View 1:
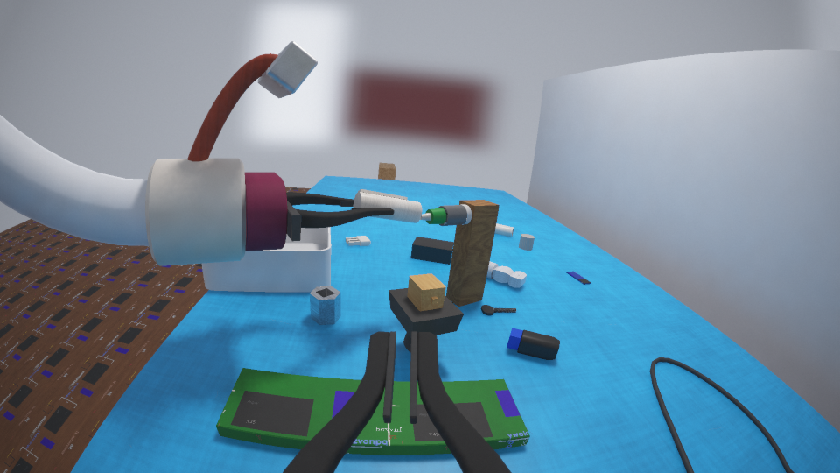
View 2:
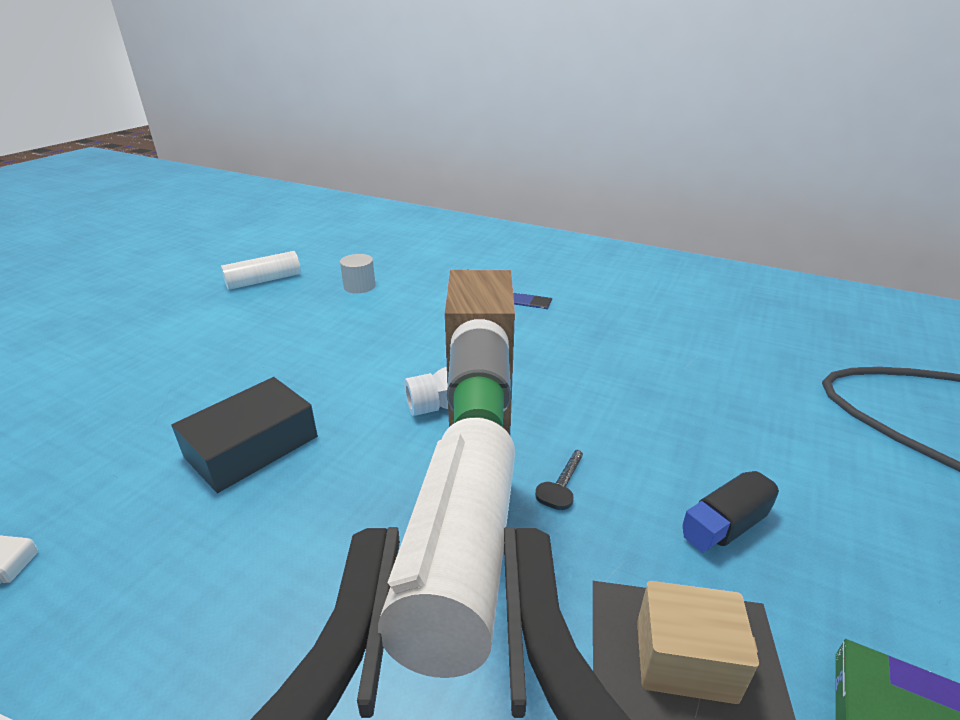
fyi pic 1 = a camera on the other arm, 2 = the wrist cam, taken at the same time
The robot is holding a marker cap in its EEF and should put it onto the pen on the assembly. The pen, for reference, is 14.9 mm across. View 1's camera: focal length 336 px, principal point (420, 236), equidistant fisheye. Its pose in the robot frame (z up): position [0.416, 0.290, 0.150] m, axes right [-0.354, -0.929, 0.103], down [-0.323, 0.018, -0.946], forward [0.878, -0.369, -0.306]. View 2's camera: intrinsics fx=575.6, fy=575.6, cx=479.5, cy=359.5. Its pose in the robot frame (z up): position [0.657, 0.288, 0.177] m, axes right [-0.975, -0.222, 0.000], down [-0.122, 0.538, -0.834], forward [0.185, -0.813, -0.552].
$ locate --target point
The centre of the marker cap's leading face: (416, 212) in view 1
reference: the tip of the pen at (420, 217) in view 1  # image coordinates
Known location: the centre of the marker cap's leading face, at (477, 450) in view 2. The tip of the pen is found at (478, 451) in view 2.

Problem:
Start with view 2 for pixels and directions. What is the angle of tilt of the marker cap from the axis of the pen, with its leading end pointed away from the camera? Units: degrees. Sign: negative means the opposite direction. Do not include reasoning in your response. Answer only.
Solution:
9
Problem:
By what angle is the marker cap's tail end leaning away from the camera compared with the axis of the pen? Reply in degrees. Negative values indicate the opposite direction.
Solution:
-9
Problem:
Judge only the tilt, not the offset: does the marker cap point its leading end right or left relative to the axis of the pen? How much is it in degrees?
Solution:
7° right
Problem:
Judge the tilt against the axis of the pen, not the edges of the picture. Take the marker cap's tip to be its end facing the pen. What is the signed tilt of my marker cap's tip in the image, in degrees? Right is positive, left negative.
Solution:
7°
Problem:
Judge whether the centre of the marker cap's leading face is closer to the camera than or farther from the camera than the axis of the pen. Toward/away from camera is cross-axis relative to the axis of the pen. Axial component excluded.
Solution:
Closer
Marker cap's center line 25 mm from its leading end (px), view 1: (391, 208)
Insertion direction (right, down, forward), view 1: [0.83, -0.09, 0.55]
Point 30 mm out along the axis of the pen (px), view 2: (476, 545)
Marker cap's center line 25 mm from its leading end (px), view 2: (462, 515)
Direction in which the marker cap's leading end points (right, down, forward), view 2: [0.12, -0.40, 0.91]
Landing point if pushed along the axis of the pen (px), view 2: (477, 438)
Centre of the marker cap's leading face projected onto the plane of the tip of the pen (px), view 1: (421, 212)
